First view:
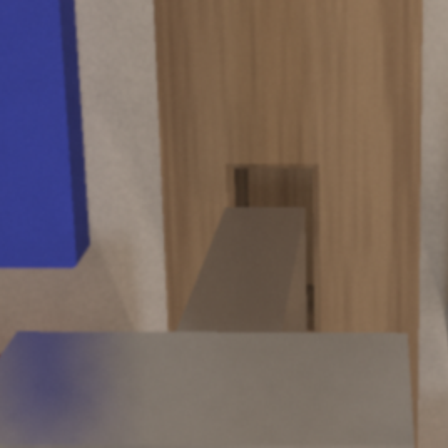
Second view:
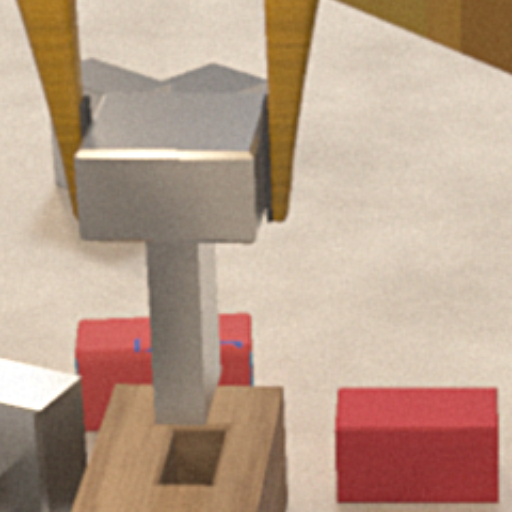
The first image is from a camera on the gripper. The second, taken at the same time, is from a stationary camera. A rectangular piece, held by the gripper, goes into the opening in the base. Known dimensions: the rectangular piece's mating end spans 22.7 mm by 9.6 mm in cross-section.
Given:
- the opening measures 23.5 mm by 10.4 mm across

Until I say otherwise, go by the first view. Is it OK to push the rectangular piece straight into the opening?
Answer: Yes. It's lined up and straight, so guide it straight in.
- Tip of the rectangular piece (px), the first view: (267, 294)
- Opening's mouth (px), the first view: (274, 254)
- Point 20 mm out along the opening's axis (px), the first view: (258, 324)
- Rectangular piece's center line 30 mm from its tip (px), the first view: (233, 438)
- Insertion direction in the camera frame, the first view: [0.00, -0.21, 0.98]
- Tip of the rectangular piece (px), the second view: (188, 398)
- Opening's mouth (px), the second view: (192, 453)
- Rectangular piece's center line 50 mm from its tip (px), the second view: (177, 151)
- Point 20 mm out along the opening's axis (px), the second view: (187, 360)
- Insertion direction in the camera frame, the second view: [0.05, 0.89, 0.46]
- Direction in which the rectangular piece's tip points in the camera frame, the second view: [0.04, 0.89, 0.45]
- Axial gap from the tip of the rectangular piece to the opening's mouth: 1.2 cm
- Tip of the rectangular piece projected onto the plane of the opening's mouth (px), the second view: (191, 453)
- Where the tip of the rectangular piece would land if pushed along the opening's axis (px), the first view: (275, 254)

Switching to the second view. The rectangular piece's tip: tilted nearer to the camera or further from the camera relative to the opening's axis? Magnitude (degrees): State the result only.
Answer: 0 deg

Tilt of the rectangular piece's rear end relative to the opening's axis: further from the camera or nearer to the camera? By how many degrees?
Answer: 0 deg

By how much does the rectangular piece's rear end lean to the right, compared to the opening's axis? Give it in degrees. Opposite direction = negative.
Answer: 1
